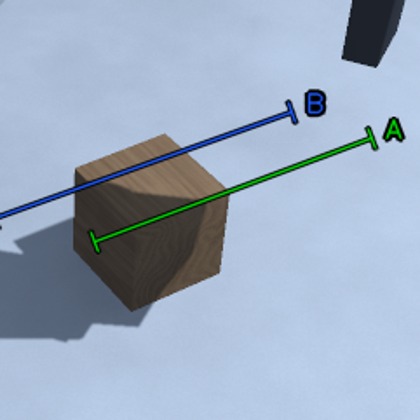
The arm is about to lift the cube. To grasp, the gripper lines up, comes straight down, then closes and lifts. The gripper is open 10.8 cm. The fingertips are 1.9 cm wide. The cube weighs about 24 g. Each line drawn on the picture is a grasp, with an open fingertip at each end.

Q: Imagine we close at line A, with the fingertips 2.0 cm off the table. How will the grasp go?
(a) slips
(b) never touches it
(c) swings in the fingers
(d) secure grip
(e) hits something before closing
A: d
